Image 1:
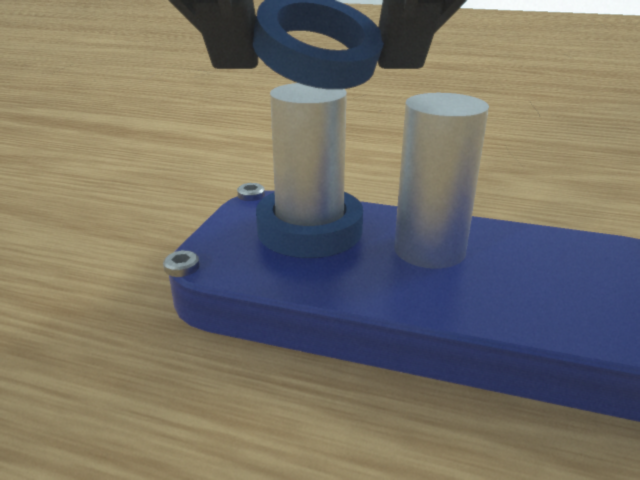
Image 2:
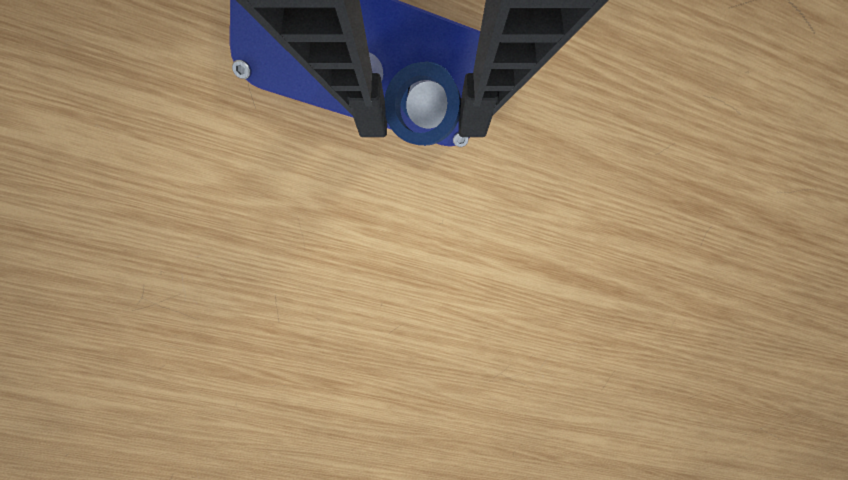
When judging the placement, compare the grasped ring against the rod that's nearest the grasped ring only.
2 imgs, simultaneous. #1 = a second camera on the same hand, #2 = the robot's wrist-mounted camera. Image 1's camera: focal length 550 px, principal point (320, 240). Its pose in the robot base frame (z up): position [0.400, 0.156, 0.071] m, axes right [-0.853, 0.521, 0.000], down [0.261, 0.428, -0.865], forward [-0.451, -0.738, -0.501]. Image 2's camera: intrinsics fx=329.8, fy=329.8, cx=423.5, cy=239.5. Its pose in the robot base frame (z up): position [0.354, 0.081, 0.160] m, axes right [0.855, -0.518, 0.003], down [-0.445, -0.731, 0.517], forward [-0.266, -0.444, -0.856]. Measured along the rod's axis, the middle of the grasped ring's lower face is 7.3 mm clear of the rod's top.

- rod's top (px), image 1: (308, 92)
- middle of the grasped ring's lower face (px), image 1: (314, 53)
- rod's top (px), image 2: (428, 105)
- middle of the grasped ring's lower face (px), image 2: (424, 107)
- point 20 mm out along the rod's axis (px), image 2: (429, 117)
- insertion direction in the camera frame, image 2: [0.00, -0.52, 0.86]
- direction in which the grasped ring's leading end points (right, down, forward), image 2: [0.22, -0.22, 0.95]
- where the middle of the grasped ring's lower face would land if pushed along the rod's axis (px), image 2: (424, 103)
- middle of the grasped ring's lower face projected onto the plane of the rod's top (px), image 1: (314, 93)
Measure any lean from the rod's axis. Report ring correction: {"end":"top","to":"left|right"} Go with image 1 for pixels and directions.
{"end":"top","to":"left"}
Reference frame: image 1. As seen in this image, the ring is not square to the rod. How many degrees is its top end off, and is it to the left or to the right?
12 degrees, to the right
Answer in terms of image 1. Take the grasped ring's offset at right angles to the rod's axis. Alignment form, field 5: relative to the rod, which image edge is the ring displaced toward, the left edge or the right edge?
Right edge
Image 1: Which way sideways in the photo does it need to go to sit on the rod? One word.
left
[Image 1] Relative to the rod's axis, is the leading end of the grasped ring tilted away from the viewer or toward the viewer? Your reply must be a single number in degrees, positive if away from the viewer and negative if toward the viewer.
18
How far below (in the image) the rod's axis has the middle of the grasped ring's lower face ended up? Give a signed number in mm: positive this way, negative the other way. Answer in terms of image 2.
-1
